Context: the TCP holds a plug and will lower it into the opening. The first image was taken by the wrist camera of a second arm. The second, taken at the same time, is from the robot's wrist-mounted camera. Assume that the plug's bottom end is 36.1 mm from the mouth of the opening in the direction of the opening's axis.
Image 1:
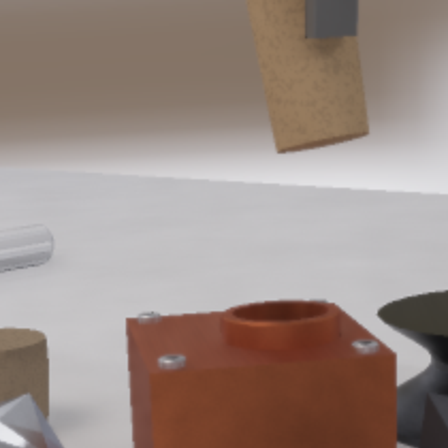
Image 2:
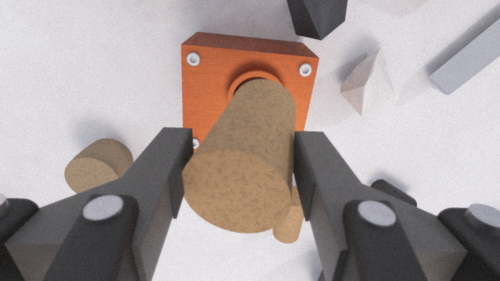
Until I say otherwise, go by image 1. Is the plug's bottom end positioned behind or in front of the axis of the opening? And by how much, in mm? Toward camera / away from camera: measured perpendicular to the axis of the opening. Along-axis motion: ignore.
2.1 mm behind
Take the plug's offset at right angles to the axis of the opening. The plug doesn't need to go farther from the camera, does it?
No, it doesn't.
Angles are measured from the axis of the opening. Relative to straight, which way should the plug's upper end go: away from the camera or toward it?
Its upper end should go toward the camera.
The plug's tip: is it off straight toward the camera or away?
Toward, by 10°.
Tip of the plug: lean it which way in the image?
Left
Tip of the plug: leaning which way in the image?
Right
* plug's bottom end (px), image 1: (323, 143)
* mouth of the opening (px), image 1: (280, 311)
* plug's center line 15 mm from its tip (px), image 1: (311, 73)
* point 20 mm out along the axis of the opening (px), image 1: (278, 221)
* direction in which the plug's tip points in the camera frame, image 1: [0.19, 0.97, 0.14]
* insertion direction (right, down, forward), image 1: [0.06, 0.94, 0.33]
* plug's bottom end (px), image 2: (263, 110)
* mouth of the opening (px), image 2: (256, 100)
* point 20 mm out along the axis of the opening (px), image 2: (258, 119)
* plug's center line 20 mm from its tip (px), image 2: (251, 146)
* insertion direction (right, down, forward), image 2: [-0.01, -0.48, 0.88]
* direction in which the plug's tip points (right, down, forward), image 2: [0.20, -0.55, 0.81]
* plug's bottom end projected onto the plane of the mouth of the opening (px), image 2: (259, 78)
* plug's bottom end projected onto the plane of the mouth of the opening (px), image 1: (325, 307)
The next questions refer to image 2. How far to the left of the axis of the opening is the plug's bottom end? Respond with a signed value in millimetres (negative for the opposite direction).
-2.1
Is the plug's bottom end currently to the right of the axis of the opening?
yes
